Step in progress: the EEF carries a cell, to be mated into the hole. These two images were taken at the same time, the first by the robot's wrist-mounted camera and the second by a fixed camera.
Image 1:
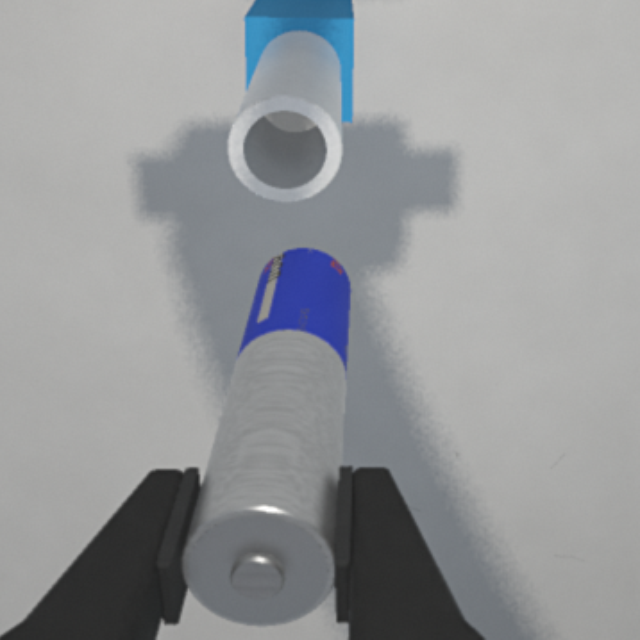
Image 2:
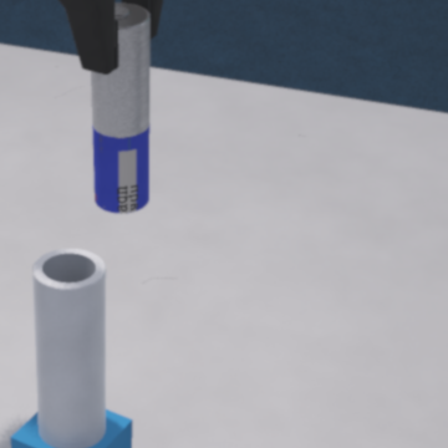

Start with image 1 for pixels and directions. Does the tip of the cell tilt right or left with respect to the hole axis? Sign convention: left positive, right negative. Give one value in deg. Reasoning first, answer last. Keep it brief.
Tip at [304, 288]
50 mm back along its center line: [273, 476]
If it were straight, that would be at [290, 475]
The difference has a component of 16.1 px left
At about 7.37 px/mm, that's 16.1 / 7.37 = 2.2 mm
Its tail end leans asin(2.2 / 50) = 3° that way, so its tip points right
So: -3
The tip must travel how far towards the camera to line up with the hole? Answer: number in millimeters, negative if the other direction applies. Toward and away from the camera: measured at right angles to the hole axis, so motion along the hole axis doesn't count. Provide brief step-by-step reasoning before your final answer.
Image 1: tip at [304, 288], hole at [285, 150]
Image 2: tip at [121, 199], hole at [69, 267]
Let g be the gap along the axis, d the offset away from image 1's camera, and s the offset to the right in image 1
s ≈ 7.6 mm
In image 1 it looks 26.2 mm out along the axis: 0.35 g + 0.94 d - 0.06 s = 26.2
In image 2 it looks 22.4 mm out along the axis: 0.84 g - 0.36 d + 0.41 s = 22.4
Solving: g = 30.3 mm, d = 17.1 mm
So: 17.1
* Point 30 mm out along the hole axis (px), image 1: [275, 204]
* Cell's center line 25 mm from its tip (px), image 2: [121, 133]
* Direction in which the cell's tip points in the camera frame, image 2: [0.03, 0.77, 0.64]
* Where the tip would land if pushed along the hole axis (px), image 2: [121, 275]
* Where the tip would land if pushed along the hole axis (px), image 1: [309, 222]
